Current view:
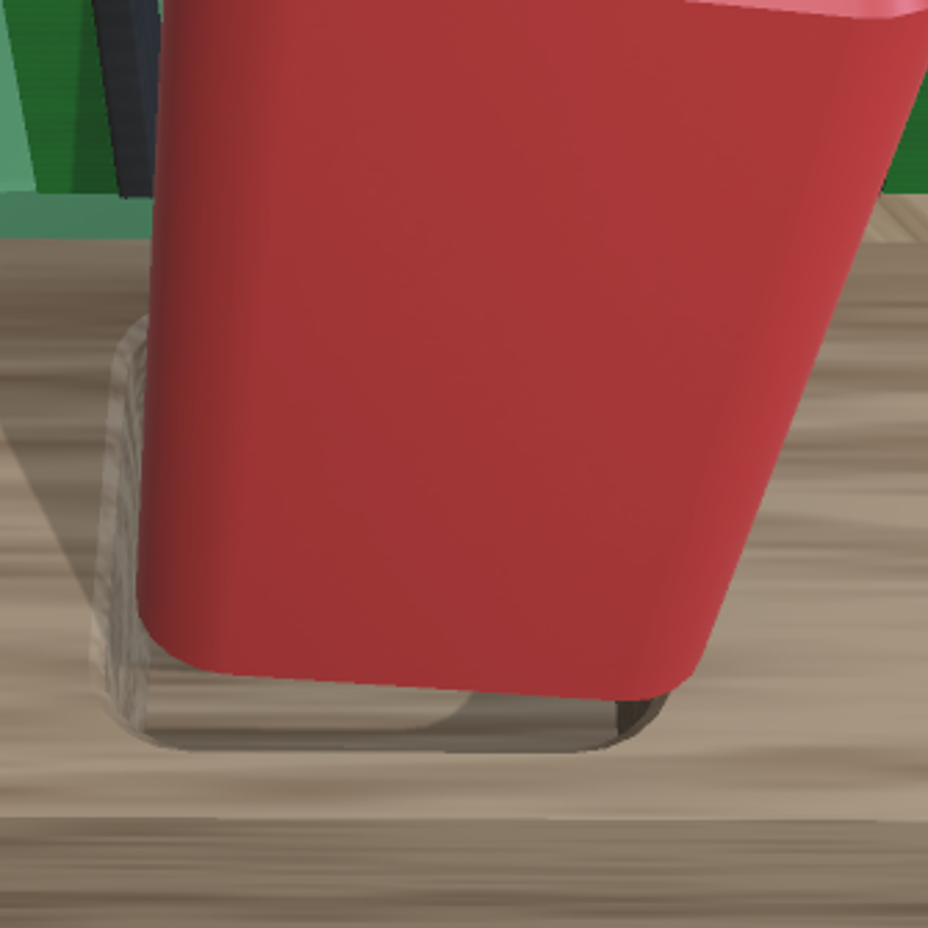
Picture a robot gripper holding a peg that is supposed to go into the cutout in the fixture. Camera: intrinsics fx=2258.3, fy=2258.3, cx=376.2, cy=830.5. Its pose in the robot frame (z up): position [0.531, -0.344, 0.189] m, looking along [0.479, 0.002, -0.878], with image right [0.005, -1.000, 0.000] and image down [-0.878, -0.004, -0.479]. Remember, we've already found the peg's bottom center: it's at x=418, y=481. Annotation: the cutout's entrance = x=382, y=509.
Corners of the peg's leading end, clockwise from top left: x=173, y=282, x=650, y=322, x=689, y=702, x=149, y=666
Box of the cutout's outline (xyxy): [96, 303, 665, 741]
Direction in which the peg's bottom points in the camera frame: [-0.12, 0.55, 0.82]
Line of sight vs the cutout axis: 37 degrees
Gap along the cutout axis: 3.6 mm
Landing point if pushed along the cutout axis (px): x=417, y=512
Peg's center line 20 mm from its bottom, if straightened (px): x=423, y=287

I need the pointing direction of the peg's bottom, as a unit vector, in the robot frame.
[-0.09, 0.12, -0.99]

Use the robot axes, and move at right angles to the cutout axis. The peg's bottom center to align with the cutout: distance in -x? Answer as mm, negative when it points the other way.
-0.3

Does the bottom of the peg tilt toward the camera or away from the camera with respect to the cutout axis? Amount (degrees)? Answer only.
Toward, 5 degrees

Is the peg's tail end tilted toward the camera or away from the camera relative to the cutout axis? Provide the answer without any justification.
Away

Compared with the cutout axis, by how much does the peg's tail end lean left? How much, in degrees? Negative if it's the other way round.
-7

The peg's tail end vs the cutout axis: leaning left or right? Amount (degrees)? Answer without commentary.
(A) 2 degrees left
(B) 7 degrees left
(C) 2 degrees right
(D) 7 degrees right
D

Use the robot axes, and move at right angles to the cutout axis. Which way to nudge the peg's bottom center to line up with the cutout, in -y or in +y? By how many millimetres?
+y, 2.5 mm

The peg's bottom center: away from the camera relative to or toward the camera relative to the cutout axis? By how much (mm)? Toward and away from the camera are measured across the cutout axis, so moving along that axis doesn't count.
Toward, 0.2 mm

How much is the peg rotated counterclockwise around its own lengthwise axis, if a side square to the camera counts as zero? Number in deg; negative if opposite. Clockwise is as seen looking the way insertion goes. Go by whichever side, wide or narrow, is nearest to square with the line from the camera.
9

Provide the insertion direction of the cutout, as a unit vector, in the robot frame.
[0.00, 0.00, -1.00]
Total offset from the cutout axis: 2.6 mm
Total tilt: 9 degrees
